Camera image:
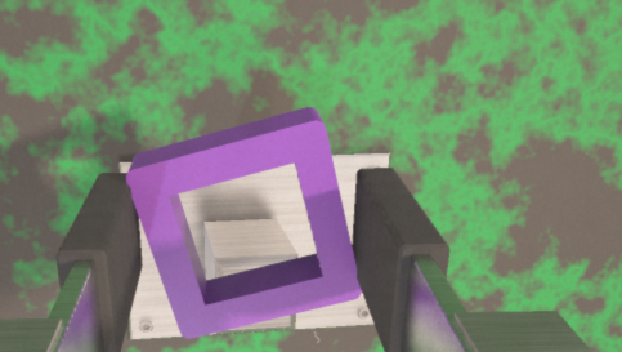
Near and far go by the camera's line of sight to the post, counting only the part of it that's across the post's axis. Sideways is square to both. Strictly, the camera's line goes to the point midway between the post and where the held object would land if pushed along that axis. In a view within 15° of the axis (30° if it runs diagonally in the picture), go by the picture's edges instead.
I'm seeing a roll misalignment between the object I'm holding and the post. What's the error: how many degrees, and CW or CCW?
15° CCW
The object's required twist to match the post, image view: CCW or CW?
CW
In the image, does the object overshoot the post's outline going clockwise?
No.
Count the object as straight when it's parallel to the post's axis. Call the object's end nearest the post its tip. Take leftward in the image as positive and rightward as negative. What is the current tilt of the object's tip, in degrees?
-8°
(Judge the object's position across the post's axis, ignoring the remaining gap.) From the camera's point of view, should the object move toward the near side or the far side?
Toward the far side.
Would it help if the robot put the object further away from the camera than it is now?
Yes
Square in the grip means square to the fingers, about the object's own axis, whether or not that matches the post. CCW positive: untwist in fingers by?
-14°
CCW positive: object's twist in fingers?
+14°
